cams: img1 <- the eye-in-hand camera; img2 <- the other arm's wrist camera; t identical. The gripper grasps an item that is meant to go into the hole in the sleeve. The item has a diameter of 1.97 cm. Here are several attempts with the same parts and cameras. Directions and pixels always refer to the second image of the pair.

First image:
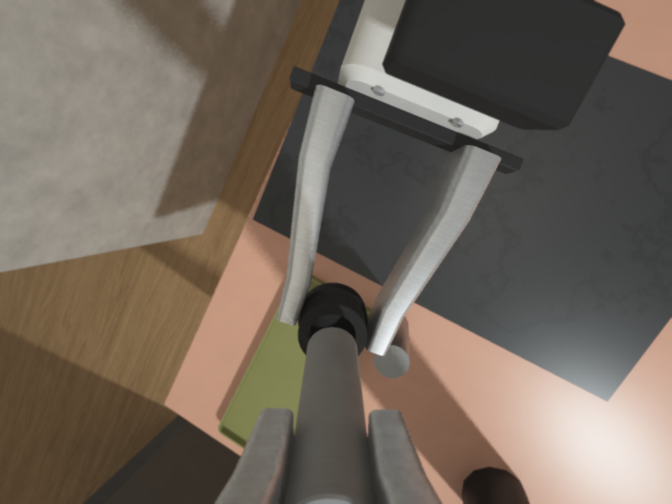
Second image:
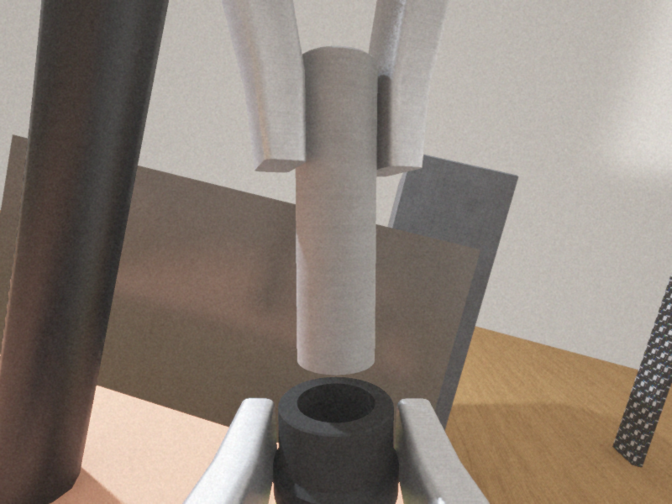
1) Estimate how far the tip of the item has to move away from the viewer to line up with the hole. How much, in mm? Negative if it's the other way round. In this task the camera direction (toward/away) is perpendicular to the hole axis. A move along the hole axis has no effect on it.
0.0
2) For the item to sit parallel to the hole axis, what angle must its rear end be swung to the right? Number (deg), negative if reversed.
0.0
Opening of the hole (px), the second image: (336, 401)

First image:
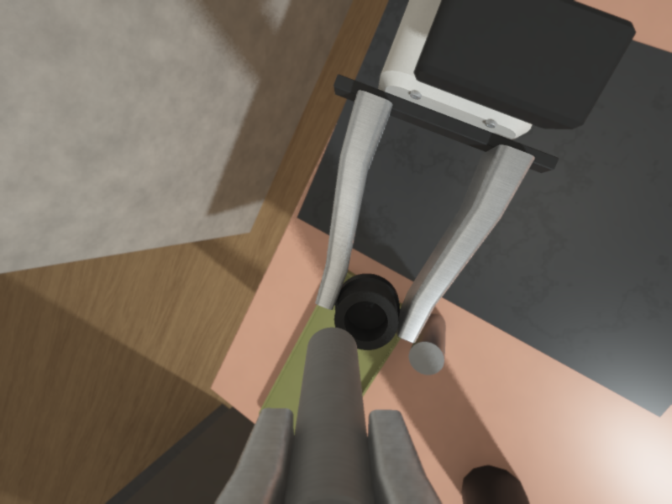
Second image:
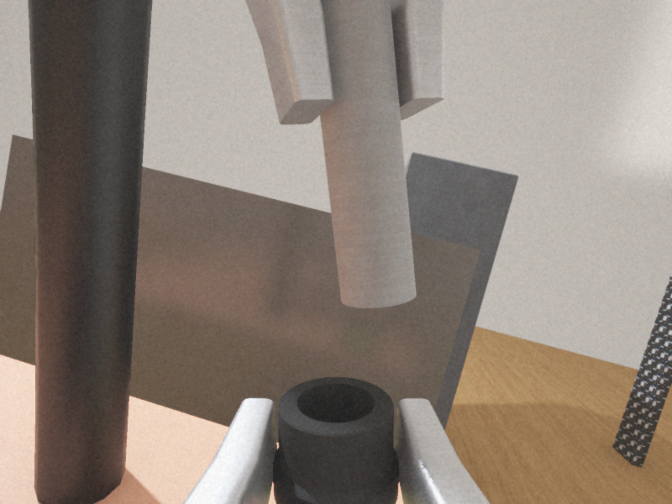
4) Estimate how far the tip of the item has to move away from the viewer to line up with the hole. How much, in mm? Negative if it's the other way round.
-5.5
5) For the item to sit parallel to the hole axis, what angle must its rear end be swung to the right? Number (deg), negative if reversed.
6.4
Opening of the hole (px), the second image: (336, 401)

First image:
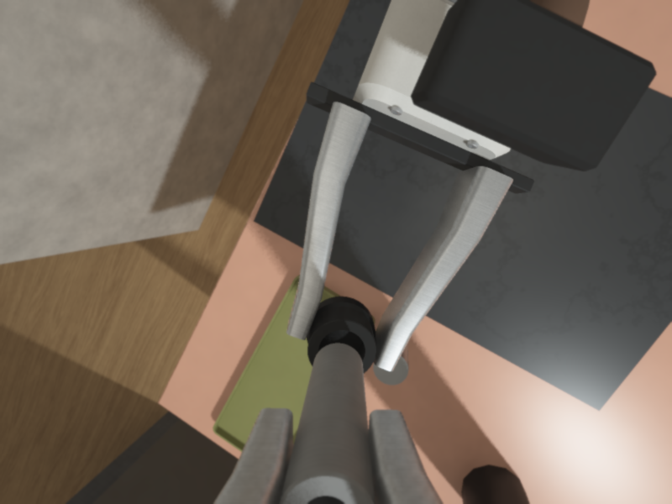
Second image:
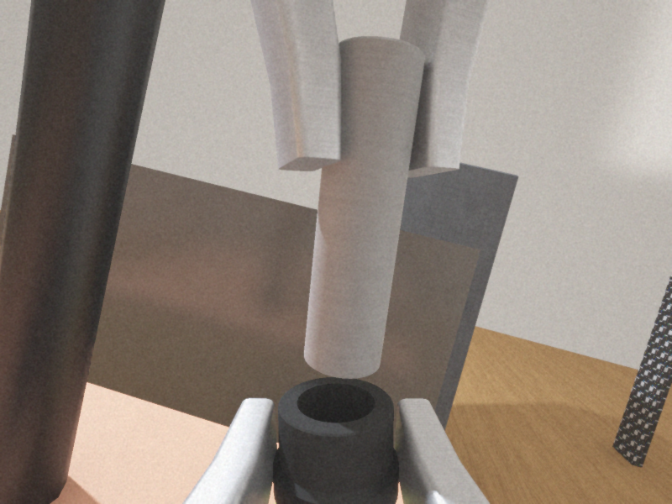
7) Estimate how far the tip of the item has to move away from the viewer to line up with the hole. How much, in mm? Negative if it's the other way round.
-0.9
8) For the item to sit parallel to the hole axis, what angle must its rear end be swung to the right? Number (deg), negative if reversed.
-6.2
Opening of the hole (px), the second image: (336, 401)

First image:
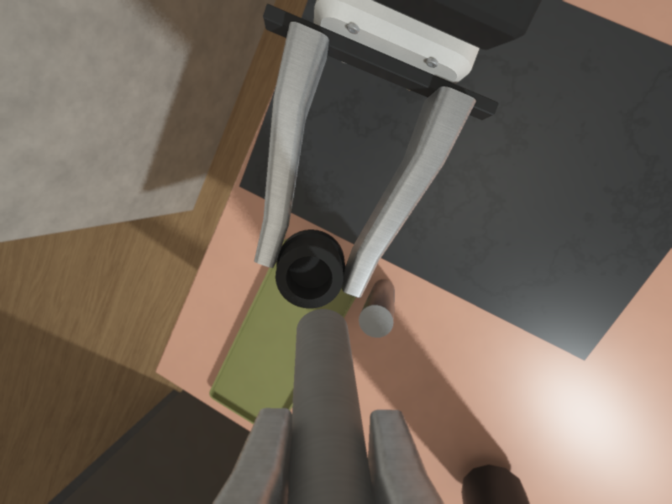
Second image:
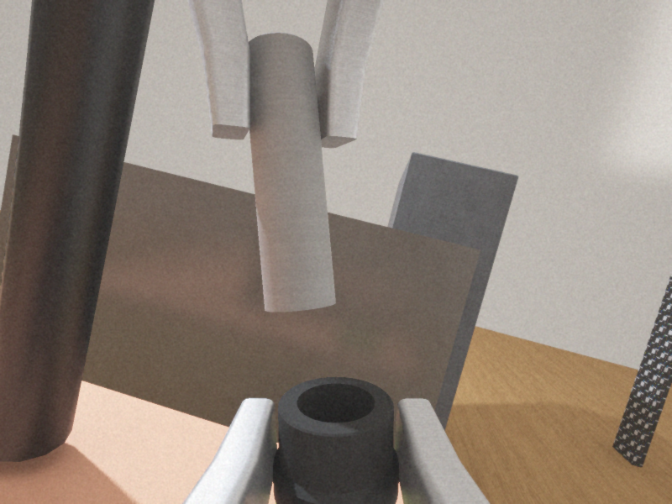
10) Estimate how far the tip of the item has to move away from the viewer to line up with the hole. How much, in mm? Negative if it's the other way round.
-10.3
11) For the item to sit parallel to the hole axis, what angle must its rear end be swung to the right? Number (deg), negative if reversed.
4.9
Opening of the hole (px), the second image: (336, 401)

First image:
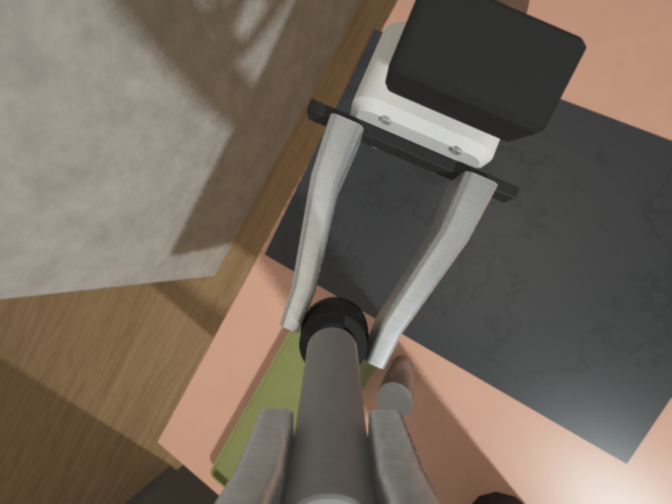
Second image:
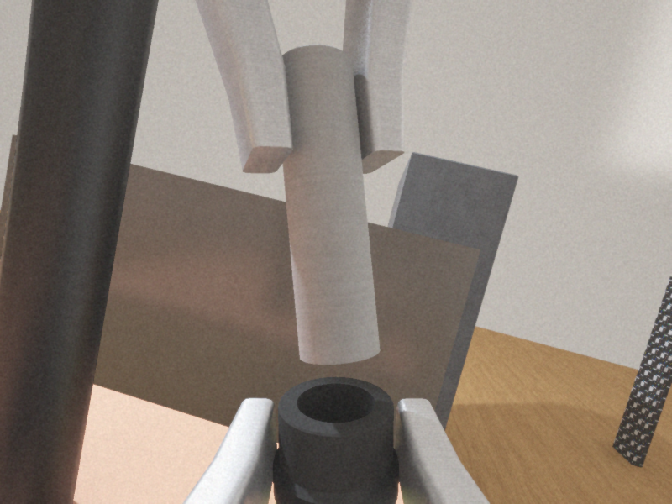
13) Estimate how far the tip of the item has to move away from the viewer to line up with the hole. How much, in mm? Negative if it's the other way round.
3.2
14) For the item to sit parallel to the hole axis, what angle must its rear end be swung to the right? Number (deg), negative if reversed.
5.4
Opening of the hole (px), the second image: (336, 401)
